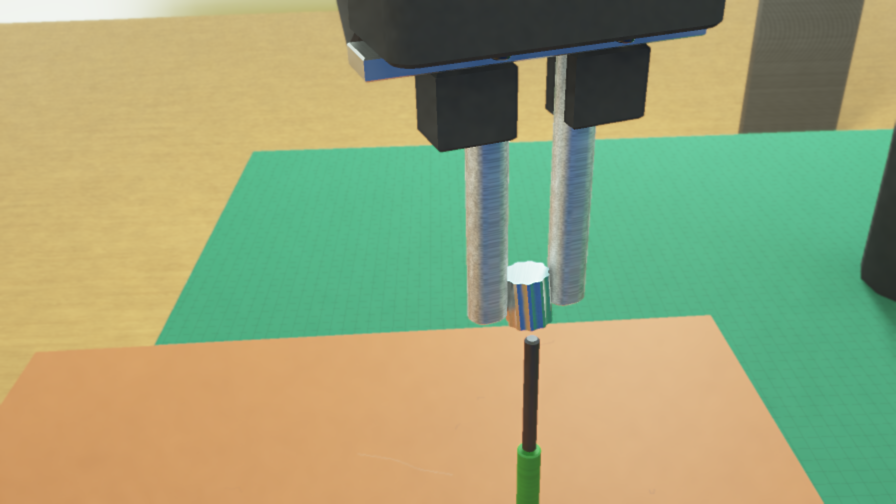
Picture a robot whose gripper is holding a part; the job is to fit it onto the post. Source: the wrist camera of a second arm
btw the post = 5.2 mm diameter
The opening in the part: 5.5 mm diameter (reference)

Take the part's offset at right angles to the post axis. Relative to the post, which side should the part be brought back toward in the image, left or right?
Right

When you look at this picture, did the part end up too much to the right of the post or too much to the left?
left

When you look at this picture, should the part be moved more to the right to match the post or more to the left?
right

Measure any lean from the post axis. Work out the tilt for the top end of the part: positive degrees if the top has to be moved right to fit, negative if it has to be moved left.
+5°

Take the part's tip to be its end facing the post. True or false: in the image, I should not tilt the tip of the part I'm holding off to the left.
False

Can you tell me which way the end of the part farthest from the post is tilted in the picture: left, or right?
Left

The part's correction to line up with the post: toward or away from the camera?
Away

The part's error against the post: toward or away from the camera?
Toward
